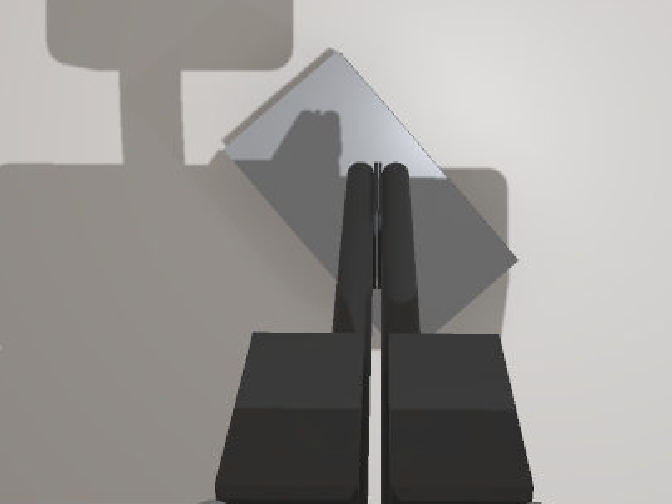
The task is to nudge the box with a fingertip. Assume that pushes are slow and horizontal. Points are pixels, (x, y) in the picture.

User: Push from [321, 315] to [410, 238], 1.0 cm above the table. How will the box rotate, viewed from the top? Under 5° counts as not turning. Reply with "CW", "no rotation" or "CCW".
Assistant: CCW
